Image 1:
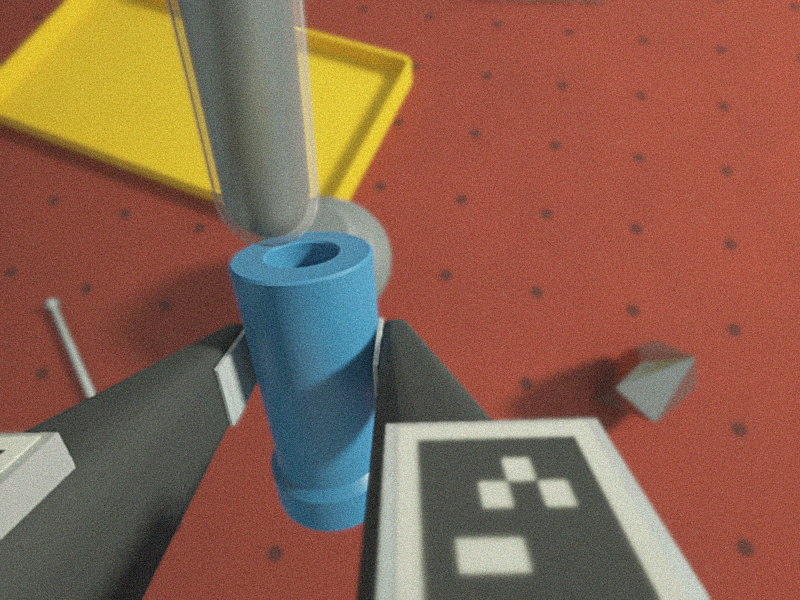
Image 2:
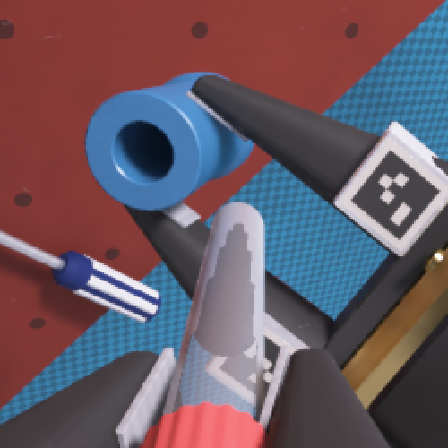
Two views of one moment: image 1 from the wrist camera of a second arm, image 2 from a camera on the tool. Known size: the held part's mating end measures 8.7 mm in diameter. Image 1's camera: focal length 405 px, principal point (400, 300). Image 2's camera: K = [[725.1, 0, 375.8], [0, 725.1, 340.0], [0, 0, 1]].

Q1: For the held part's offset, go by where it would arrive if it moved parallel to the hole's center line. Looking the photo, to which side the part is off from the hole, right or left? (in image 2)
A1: Right
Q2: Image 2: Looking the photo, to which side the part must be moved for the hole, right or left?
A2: Left
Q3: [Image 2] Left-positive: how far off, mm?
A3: -19 mm
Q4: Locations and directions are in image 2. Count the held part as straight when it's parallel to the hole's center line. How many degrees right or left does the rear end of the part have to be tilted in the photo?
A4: 9° left.
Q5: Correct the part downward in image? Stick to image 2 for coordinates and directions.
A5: No
